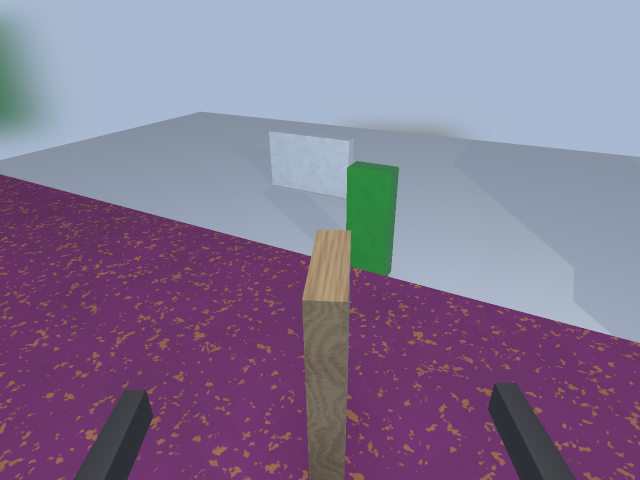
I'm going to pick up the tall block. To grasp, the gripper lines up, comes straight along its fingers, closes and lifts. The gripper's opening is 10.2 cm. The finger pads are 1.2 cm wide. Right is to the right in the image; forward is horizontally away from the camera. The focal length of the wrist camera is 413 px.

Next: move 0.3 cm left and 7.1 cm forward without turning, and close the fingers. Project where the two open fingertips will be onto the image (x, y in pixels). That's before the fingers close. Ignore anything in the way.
(199, 275) and (425, 271)

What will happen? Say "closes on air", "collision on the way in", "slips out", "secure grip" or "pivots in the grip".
secure grip
